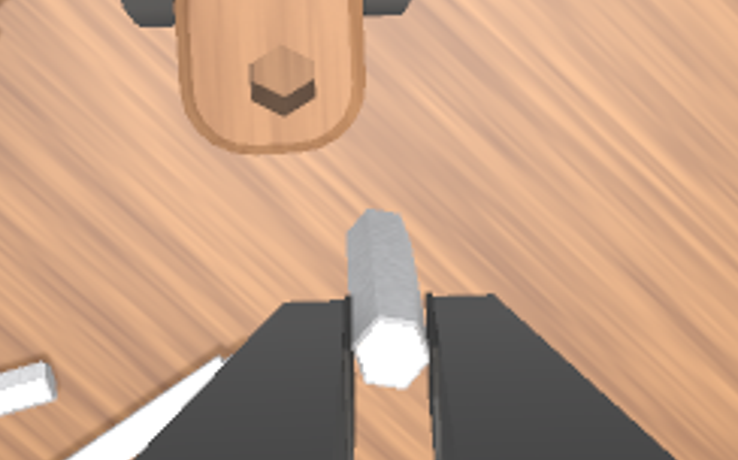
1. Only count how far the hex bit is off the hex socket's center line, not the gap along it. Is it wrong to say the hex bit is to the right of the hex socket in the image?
No

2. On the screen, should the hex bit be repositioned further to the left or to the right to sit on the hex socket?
It should be repositioned further to the left.

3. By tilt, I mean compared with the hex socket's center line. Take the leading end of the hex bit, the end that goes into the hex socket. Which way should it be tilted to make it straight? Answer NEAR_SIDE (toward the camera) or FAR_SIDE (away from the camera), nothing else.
NEAR_SIDE

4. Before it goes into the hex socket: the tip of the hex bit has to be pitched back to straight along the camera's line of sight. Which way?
Toward the lens

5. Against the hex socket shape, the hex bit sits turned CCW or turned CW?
CCW

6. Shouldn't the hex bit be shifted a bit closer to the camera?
Yes

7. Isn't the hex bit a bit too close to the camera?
No

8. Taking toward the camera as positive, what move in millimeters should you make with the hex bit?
19.8 mm
